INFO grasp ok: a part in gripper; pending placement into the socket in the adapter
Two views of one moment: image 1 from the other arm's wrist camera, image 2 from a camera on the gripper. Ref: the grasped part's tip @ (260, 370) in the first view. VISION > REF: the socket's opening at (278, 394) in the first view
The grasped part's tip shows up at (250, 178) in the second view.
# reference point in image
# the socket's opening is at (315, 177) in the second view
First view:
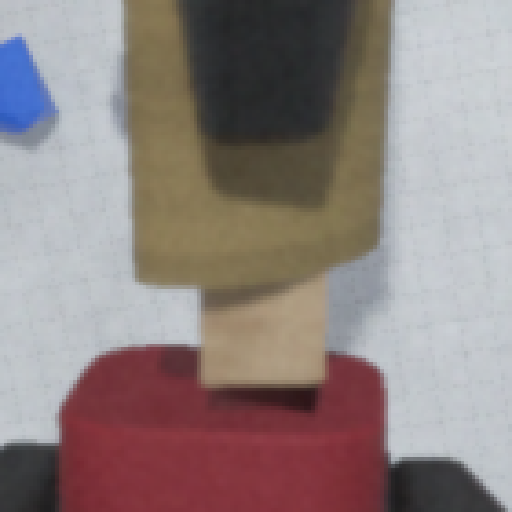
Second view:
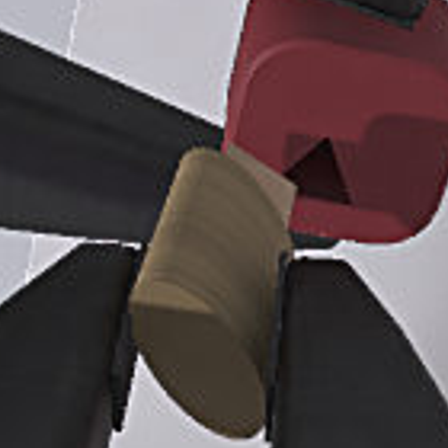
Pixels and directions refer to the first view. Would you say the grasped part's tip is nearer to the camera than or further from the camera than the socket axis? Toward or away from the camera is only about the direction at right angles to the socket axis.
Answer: Nearer
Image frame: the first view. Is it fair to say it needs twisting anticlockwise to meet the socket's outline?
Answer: No
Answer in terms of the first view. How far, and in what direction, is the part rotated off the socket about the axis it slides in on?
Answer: 38 degrees counterclockwise
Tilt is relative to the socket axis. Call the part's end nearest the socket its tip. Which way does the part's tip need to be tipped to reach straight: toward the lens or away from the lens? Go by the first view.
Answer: Toward the lens, by 7°.
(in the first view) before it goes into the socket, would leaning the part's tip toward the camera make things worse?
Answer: no
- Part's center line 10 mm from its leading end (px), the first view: (261, 251)
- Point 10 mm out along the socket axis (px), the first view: (281, 280)
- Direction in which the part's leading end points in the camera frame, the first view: [-0.02, 0.89, 0.46]
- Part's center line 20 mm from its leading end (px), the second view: (222, 281)
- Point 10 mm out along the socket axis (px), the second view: (315, 227)
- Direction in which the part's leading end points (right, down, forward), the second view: [0.15, -0.63, 0.76]
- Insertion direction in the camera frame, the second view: [0.03, -0.66, 0.75]
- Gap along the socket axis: 4.4 mm
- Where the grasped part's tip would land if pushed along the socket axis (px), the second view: (252, 157)
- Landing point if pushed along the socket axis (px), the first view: (259, 422)
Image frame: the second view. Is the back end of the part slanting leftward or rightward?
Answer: It slants leftward.
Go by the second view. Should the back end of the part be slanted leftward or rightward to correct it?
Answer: It should be slanted rightward.
